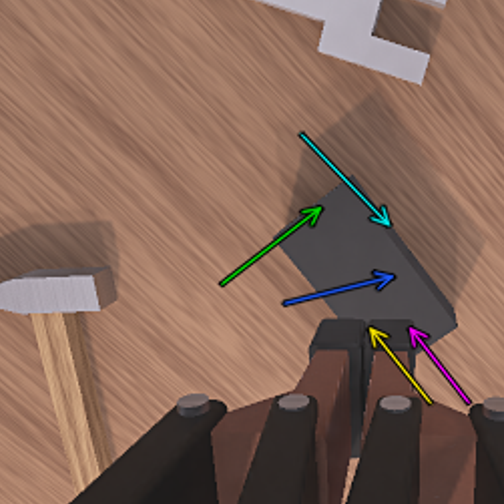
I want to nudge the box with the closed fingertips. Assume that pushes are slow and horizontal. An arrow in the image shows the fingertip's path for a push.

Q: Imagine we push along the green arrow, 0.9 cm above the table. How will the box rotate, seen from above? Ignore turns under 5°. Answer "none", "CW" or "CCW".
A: CW
